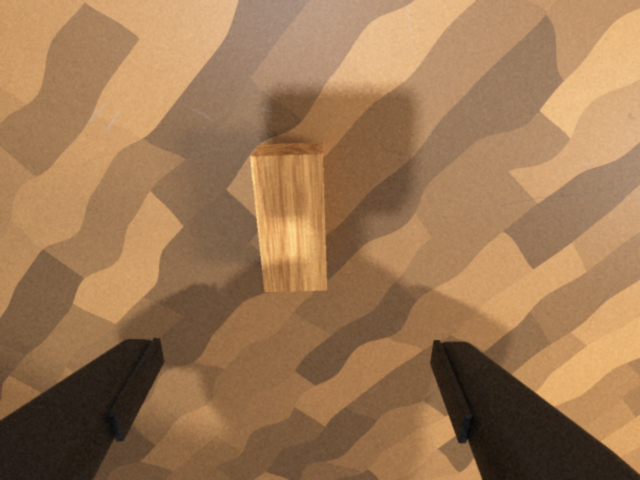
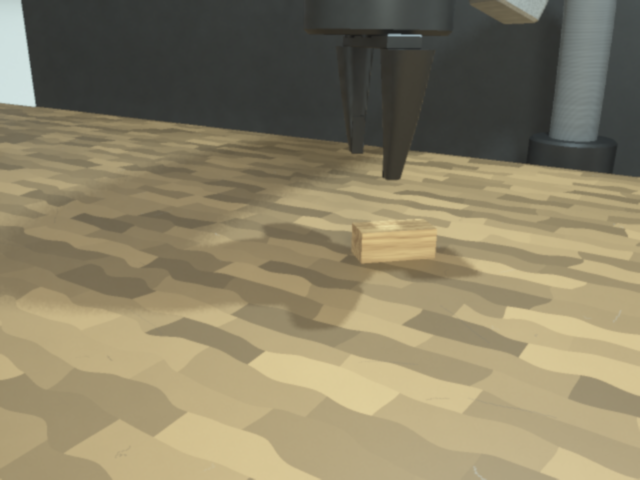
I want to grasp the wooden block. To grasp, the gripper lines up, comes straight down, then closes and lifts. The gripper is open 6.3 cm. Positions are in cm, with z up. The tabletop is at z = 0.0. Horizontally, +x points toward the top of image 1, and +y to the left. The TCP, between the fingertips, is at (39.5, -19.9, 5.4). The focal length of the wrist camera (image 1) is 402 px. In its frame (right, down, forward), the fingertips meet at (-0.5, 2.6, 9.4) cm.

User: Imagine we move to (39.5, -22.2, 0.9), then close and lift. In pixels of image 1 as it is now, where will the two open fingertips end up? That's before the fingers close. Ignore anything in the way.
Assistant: (279, 261) and (466, 263)

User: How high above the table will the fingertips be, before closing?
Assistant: 0.9 cm

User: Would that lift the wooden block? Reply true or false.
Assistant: false

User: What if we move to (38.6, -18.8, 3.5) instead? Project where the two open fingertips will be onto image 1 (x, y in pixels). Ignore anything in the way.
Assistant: (153, 327) and (372, 329)

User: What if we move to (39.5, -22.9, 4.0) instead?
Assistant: (292, 315) and (529, 316)
